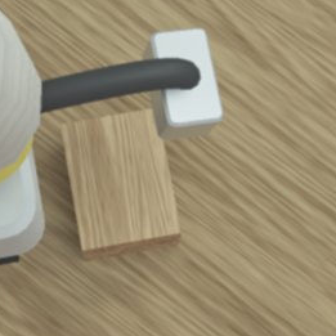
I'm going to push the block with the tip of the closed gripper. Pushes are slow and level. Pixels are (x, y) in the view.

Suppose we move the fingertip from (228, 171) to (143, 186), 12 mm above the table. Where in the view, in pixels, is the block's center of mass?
(120, 185)

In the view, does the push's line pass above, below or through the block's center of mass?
Through it

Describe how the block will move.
It slides along with almost no turn.
